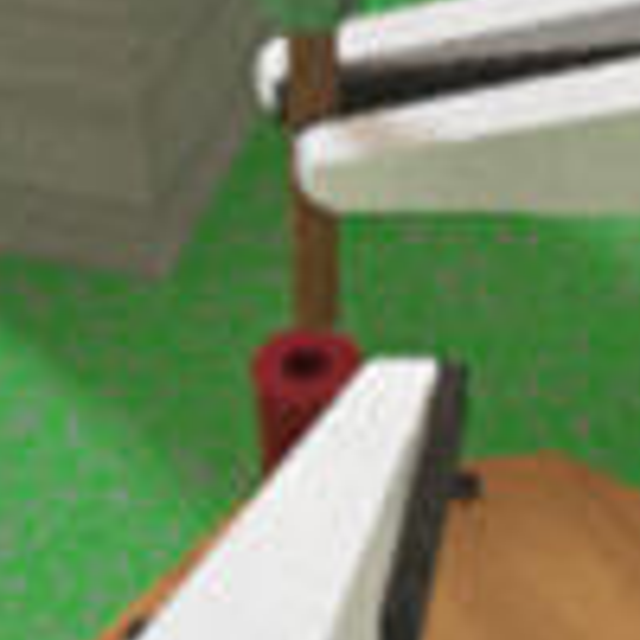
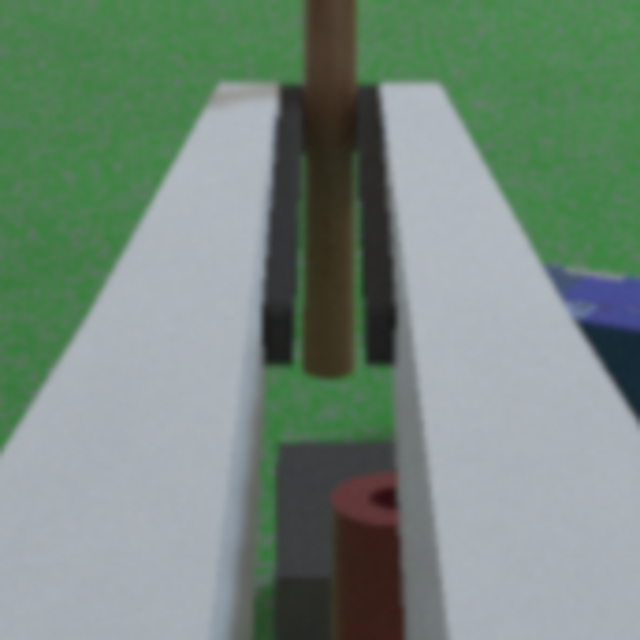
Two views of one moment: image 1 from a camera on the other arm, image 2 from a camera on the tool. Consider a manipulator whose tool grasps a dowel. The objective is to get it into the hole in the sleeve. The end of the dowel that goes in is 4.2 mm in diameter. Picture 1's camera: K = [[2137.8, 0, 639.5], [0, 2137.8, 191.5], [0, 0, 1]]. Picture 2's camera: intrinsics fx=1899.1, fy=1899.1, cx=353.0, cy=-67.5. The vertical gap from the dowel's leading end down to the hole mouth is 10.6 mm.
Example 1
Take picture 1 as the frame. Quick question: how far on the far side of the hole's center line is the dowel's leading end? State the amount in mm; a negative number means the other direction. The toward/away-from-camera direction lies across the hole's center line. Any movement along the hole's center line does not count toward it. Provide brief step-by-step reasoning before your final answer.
Picture 1: lower end at (315, 315), hole at (306, 364)
Picture 2: lower end at (328, 369), hole at (395, 498)
Let g be the gap along the axis, d the offset away from picture 1's camera, and s the offset to the right in picture 1
s ≈ 1.1 mm
In picture 1 it looks 4.1 mm out along the axis: 0.72 g + 0.69 d = 4.1
In picture 2 it looks -5.3 mm across the axis (right is positive): 0.98 d - 0.18 s = -5.3
Solving: g = 10.7 mm, d = -5.2 mm
So: -5.2
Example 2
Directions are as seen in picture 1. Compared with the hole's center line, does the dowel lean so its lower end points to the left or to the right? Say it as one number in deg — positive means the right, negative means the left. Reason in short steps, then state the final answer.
Lower end at (315, 315)
30 mm back along its center line: (312, 22)
If it were straight, that would be at (292, 26)
The difference has a component of 20.3 px to the right
At about 13.18 px/mm, that's 20.3 / 13.18 = 1.5 mm
Its upper end leans asin(1.5 / 30) = 3° that way, so its lower end points to the left
So: -3
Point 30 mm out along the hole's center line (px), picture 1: (283, 98)
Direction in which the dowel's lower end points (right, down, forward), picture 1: [-0.08, 0.79, 0.61]
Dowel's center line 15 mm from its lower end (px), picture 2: (329, 186)
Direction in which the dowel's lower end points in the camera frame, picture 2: [-0.01, 0.99, 0.17]
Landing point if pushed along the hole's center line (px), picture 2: (328, 498)
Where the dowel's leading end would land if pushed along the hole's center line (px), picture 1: (322, 403)
